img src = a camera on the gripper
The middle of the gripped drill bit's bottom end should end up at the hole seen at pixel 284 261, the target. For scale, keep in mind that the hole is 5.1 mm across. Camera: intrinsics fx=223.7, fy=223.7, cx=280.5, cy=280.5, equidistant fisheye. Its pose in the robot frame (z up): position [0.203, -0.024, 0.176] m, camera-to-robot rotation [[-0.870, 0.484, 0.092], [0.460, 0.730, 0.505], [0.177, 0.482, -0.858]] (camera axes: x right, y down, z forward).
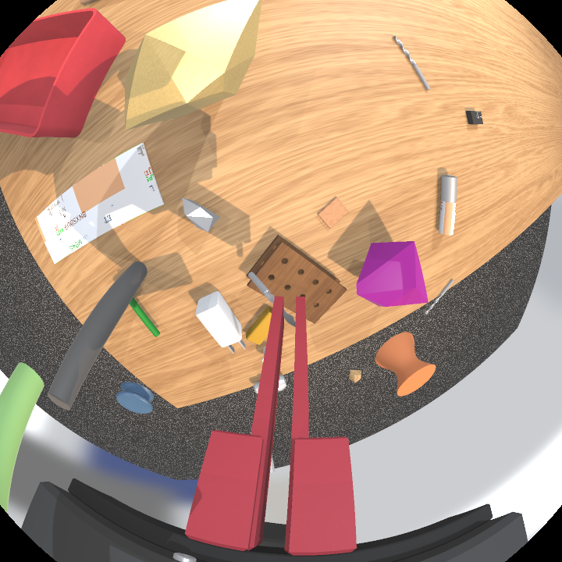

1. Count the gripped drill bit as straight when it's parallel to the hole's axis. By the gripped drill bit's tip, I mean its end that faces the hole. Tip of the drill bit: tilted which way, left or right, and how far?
18° to the left
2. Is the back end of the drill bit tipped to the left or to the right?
right
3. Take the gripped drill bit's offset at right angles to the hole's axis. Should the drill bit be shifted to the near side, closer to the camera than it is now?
Yes
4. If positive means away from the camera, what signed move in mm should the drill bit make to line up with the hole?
-2 mm
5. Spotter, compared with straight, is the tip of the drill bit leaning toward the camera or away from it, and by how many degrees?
Toward the camera, 8°
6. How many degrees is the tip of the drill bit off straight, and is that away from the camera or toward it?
8°, toward the camera
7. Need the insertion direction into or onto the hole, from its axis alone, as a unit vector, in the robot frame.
[0.00, 0.00, -1.00]
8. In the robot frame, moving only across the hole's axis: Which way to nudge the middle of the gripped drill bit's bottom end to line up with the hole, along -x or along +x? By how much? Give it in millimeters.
-x, 28 mm
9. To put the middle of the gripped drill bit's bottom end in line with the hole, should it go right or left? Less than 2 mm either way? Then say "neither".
Right
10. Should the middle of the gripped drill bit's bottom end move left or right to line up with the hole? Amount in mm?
Right, 28 mm
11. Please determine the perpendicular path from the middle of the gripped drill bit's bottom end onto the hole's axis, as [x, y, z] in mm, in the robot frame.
[-27.7, 5.5, 0.0]
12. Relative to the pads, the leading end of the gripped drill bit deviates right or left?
Left
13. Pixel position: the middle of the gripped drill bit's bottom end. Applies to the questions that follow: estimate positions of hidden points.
[250, 274]
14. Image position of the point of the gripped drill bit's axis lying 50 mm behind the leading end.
[283, 311]
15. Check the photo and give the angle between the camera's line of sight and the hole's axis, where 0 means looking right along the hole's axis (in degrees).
27°
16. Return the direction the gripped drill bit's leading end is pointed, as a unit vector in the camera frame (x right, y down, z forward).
[-0.49, -0.47, 0.73]
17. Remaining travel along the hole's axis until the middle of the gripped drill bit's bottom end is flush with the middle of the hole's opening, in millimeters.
2 mm
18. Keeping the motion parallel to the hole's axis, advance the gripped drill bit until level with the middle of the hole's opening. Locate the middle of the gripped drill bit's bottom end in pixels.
[250, 273]
